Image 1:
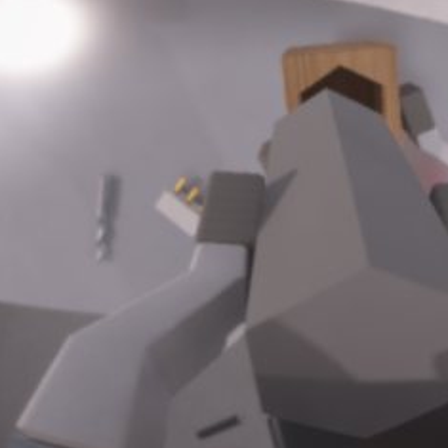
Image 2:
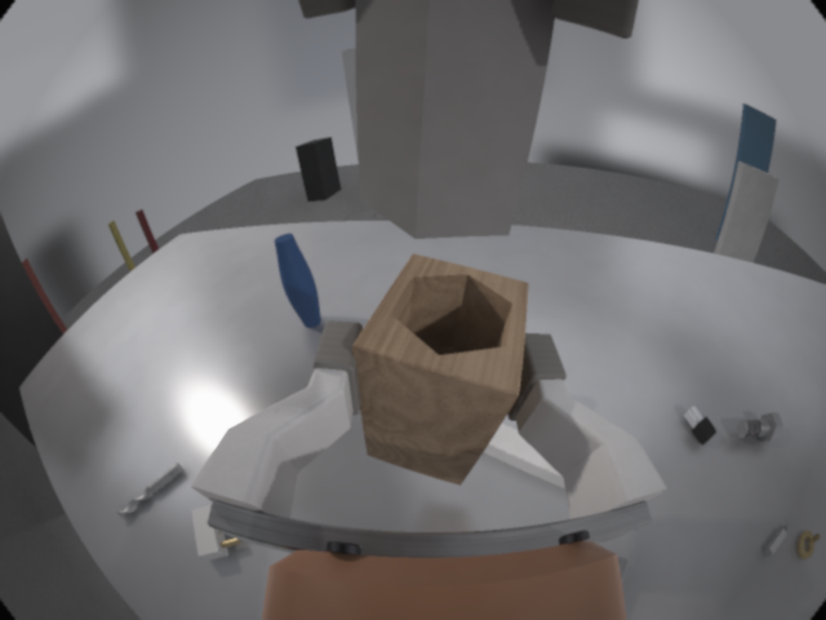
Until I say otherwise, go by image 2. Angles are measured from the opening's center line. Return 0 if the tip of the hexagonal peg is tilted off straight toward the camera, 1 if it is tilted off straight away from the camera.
1
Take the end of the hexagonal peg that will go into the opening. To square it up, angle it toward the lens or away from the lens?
Toward the lens
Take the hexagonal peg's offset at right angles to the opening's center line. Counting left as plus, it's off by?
6.5 mm
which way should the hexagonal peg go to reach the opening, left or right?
right
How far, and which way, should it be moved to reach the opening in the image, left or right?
6.5 mm right
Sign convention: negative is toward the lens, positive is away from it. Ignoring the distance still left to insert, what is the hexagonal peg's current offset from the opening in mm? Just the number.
-1.6
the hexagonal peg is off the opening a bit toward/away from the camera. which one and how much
toward, 1.6 mm
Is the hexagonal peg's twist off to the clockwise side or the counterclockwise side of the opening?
clockwise
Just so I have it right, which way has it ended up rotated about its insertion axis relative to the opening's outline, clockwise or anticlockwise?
Clockwise
